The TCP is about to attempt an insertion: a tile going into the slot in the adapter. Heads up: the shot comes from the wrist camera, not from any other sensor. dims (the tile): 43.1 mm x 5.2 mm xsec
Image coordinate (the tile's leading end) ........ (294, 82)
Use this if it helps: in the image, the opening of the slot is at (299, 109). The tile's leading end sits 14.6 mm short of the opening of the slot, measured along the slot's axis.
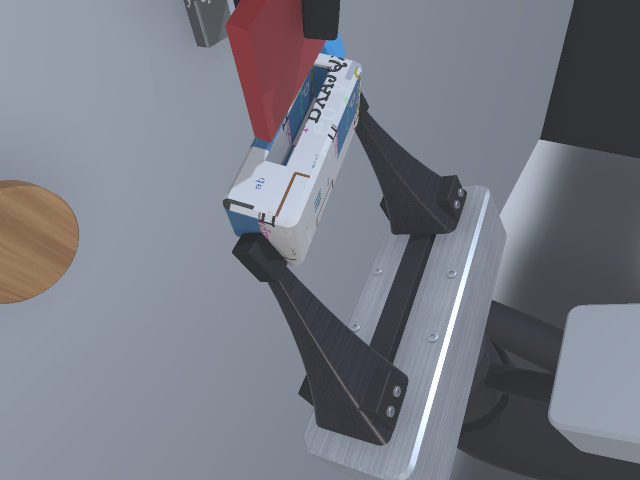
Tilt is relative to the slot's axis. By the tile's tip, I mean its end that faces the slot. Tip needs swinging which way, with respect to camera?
Toward the camera.

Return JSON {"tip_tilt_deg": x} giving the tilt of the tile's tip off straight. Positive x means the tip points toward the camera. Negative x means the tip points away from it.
{"tip_tilt_deg": -9}

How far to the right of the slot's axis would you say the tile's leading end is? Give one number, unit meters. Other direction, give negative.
-0.0009

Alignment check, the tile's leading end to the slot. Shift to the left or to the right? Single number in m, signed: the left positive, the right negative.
-0.0009

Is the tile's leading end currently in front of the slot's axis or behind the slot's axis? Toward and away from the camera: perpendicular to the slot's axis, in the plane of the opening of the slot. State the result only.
In front

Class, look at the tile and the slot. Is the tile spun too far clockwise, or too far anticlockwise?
clockwise

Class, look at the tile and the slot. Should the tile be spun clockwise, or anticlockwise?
anticlockwise

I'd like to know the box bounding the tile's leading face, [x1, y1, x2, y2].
[254, 26, 331, 143]

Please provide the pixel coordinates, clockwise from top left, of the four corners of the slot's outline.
(312, 61), (331, 65), (285, 165), (264, 159)

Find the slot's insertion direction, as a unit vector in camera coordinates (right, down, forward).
[0.02, 0.46, 0.89]

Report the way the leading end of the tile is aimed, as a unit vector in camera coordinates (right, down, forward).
[0.00, 0.31, 0.95]
